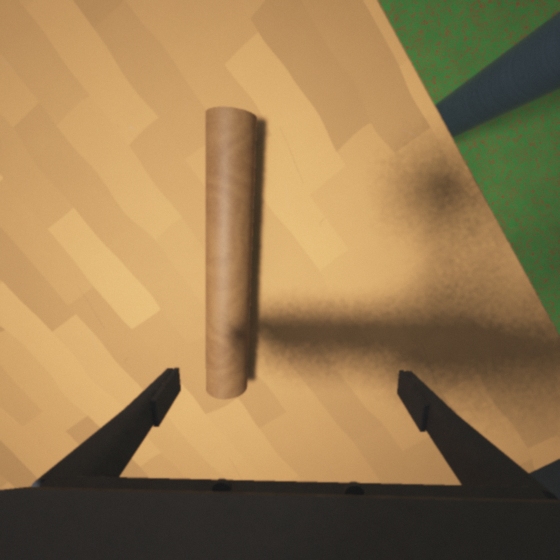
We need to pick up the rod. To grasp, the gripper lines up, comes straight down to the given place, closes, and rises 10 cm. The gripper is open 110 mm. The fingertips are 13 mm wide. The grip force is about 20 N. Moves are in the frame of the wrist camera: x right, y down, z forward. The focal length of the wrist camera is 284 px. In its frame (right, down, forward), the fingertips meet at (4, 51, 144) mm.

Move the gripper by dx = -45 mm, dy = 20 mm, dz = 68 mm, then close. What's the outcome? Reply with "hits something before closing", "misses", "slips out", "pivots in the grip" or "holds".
misses

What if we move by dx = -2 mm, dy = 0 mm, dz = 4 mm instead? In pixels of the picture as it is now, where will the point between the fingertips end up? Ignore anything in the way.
(283, 377)

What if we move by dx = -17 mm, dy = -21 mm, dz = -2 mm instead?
(254, 339)
